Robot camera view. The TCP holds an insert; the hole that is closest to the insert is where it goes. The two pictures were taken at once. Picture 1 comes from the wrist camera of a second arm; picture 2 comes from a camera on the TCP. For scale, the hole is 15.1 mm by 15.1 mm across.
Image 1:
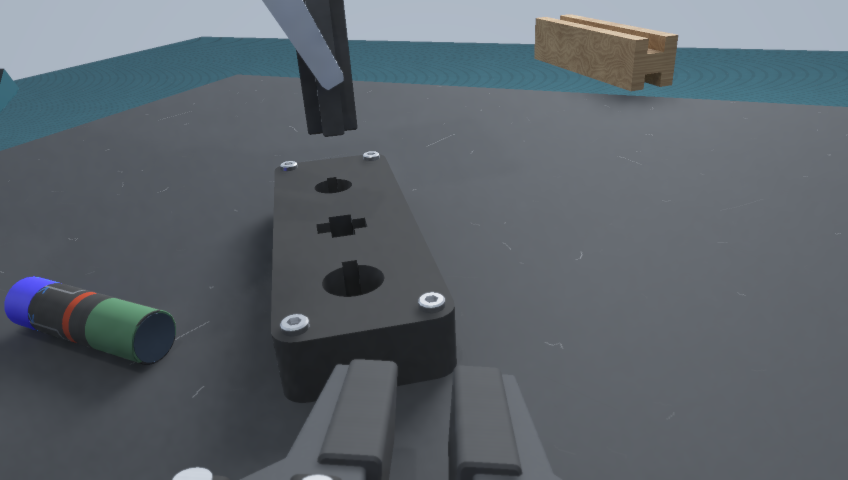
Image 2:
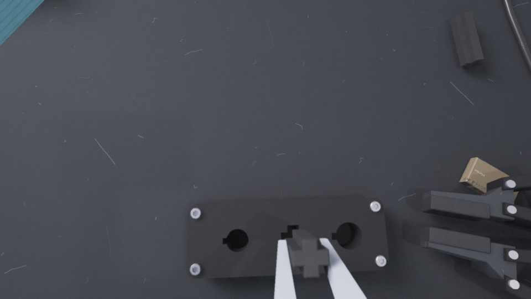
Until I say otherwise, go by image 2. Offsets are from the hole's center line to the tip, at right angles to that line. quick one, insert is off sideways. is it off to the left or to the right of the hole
to the left

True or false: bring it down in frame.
True

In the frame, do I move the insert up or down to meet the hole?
down

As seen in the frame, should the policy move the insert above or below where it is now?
Below
